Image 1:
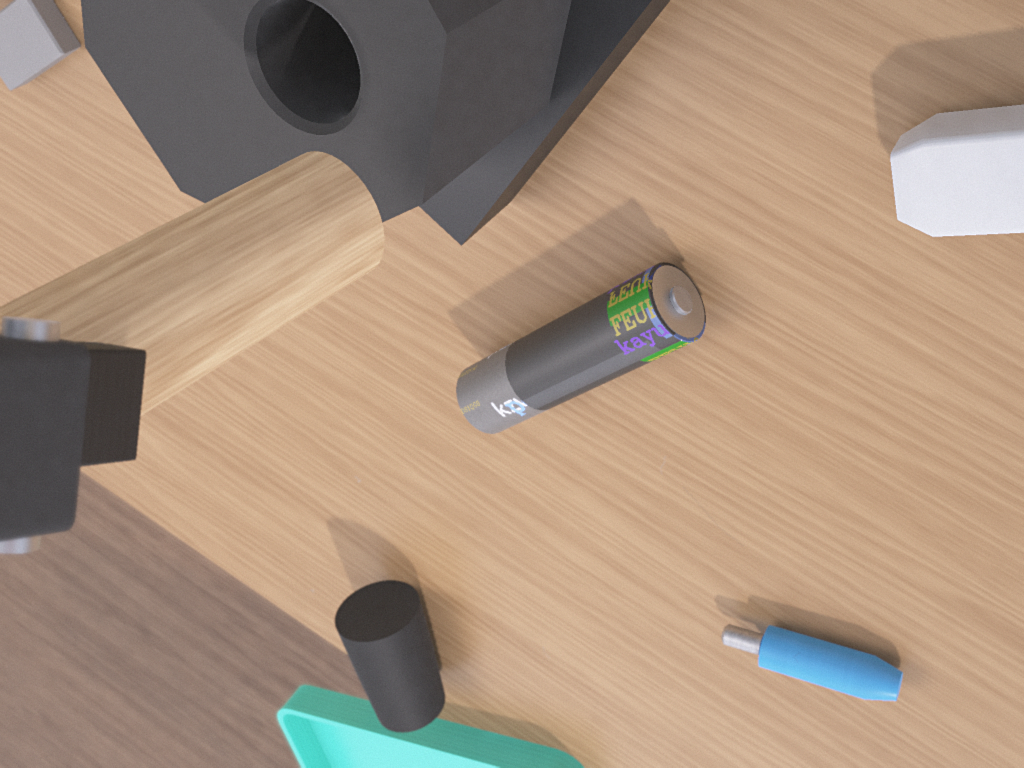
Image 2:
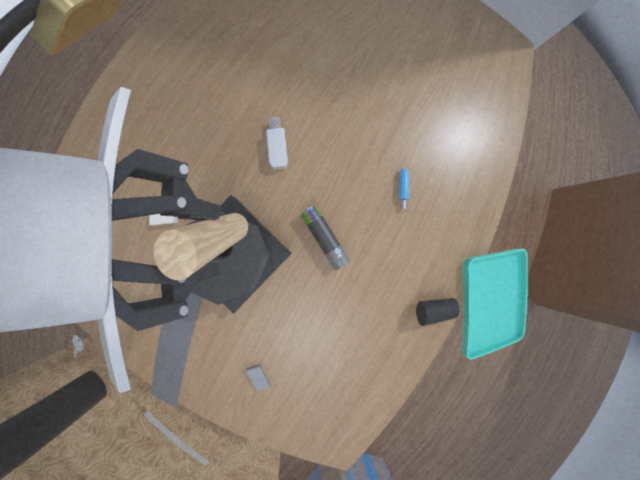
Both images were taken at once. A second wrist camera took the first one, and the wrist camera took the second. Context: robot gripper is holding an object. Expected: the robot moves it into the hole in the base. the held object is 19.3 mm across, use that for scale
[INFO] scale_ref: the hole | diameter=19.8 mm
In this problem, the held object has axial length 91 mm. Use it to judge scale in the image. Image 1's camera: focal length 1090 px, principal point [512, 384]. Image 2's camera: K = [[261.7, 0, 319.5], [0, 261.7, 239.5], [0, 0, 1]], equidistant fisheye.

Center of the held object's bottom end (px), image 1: [335, 214]
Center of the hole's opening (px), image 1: [302, 65]
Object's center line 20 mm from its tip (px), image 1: [230, 273]
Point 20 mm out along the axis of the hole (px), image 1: [216, 111]
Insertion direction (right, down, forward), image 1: [0.47, -0.53, 0.70]
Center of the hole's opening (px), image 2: [220, 245]
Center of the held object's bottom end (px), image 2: [234, 226]
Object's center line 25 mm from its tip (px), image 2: [224, 231]
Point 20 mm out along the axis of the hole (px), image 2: [211, 246]
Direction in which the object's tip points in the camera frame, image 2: [-0.06, -0.16, 0.98]
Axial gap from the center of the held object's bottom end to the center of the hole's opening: 16.6 mm
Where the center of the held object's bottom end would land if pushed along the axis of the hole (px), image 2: [240, 227]
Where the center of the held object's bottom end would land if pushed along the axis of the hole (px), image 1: [397, 169]
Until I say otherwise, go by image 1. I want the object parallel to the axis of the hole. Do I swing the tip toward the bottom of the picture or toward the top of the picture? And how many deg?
4° up
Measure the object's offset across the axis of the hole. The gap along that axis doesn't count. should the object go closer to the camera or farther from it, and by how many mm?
farther from the camera, 5.3 mm
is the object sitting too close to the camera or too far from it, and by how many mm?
too close to the camera, 5.3 mm
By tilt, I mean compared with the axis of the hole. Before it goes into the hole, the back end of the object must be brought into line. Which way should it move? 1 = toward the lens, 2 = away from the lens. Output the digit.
1
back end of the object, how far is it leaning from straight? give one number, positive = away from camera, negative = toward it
+8°
